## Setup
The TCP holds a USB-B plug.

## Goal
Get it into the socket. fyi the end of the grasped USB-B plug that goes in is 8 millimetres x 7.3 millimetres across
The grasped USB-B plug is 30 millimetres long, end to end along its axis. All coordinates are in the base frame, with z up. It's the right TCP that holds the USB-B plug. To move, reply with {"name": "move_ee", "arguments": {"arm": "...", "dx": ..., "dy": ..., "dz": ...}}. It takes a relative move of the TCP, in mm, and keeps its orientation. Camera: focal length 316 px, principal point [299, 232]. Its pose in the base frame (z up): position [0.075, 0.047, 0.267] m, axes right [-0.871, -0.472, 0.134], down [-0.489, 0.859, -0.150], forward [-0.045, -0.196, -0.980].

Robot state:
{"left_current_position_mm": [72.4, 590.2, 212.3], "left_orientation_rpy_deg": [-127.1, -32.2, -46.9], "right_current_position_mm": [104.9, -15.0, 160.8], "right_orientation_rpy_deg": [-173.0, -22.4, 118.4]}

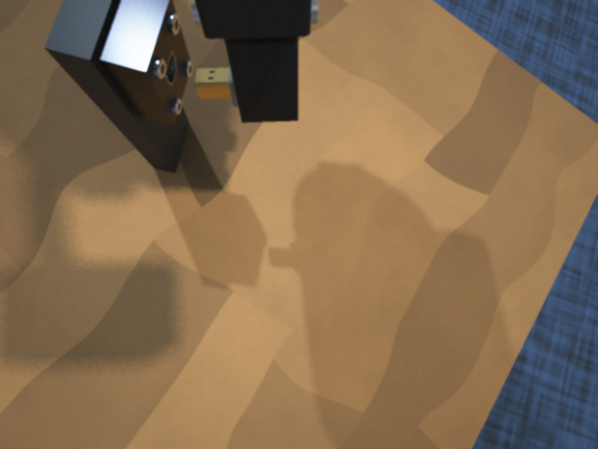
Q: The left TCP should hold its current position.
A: {"name": "move_ee", "arguments": {"arm": "left", "dx": 0.0, "dy": 0.0, "dz": 0.0}}
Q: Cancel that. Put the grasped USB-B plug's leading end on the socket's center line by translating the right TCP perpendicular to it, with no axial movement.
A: {"name": "move_ee", "arguments": {"arm": "right", "dx": 1.1, "dy": -3.8, "dz": -1.5}}
